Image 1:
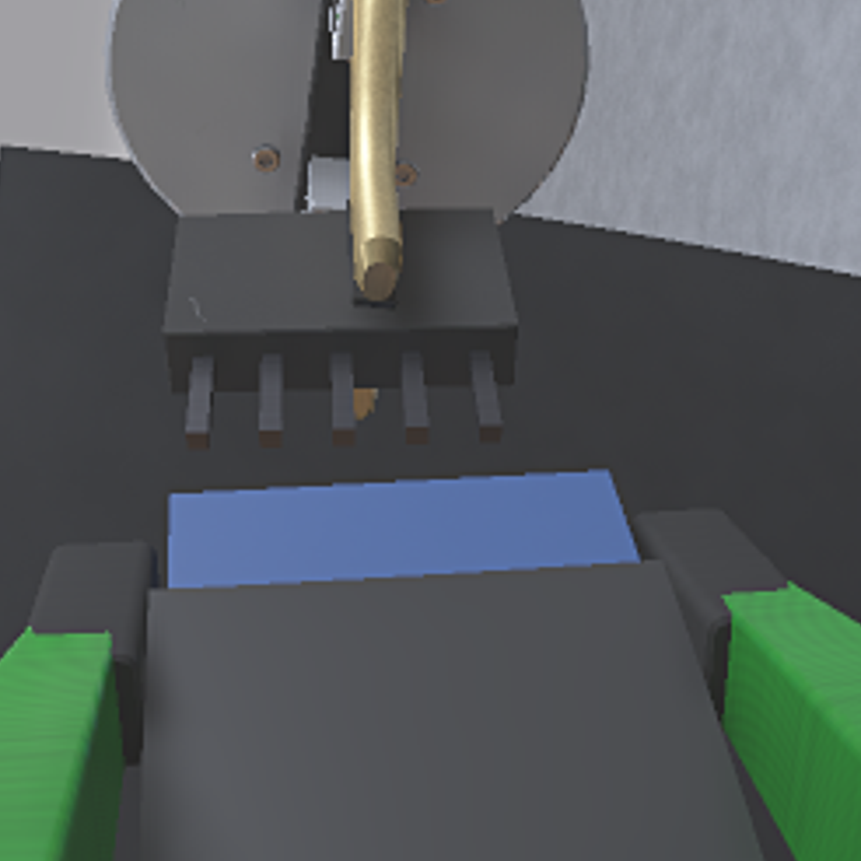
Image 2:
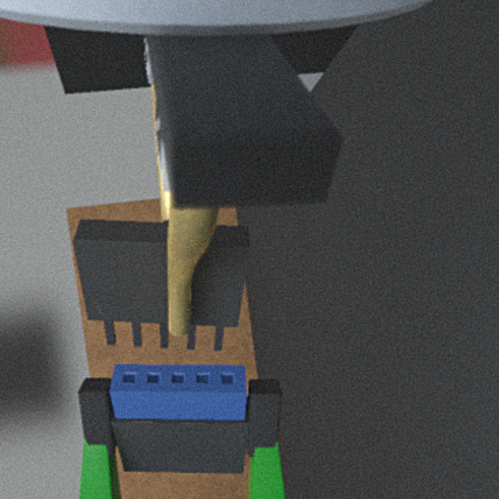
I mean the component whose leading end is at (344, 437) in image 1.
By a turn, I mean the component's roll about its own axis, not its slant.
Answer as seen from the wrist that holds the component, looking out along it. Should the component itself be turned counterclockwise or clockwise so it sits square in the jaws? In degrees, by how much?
9 degrees counterclockwise
